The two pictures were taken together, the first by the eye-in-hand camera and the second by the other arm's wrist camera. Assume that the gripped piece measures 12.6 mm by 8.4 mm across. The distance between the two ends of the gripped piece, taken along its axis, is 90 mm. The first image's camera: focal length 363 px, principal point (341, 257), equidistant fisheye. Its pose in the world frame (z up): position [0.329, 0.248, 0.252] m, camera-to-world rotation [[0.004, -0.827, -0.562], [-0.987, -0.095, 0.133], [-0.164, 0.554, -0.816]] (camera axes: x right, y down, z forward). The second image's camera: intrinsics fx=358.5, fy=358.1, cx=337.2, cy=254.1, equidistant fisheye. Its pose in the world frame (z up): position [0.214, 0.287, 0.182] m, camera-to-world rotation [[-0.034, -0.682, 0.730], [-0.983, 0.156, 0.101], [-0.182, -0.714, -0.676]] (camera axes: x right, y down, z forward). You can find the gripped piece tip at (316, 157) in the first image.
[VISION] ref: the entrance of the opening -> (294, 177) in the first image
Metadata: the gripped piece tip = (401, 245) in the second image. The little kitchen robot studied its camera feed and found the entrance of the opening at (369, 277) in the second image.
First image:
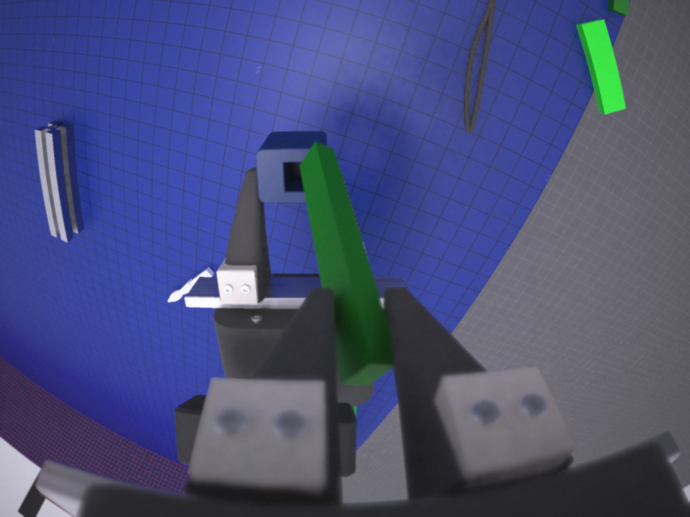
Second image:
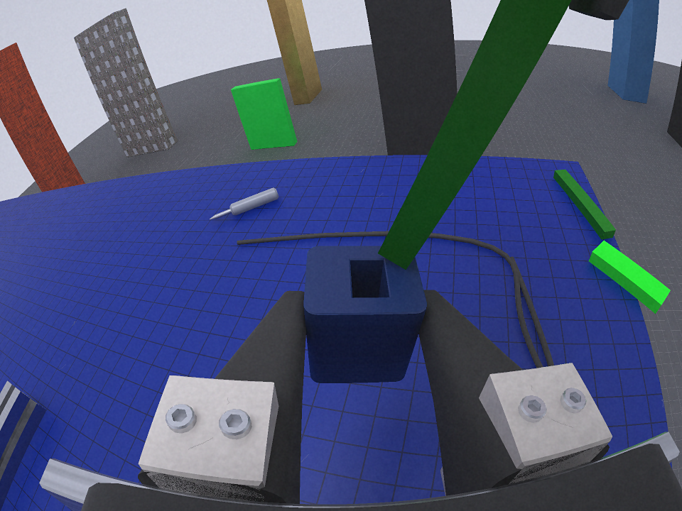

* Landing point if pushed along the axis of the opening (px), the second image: (399, 252)
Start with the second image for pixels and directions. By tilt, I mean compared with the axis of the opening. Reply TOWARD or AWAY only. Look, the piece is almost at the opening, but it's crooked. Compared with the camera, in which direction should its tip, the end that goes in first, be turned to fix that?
TOWARD
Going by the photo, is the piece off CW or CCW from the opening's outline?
It's off 29° CW.
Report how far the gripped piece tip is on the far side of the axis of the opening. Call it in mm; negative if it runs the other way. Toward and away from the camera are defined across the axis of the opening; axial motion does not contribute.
+11.1
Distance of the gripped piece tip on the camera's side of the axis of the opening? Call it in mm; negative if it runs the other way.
-11.1
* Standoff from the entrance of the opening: 2.3 mm
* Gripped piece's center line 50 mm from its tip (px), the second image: (490, 87)
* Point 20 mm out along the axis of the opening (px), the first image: (289, 196)
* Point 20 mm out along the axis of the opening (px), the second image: (375, 209)
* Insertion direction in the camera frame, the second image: [-0.01, 0.75, 0.66]
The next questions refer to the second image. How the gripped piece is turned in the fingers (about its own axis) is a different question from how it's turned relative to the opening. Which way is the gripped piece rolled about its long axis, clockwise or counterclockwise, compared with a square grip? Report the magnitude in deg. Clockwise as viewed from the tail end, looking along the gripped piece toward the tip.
Clockwise, 31°
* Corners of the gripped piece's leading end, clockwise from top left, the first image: (315, 141), (333, 148), (317, 172), (299, 165)
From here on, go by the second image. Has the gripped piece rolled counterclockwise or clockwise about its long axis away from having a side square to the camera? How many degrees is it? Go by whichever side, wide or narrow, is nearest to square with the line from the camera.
Counterclockwise, 1°
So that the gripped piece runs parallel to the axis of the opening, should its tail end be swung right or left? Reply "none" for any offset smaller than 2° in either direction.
Left
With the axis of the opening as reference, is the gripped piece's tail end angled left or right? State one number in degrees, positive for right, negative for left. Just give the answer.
+12
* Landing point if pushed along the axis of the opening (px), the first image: (316, 155)
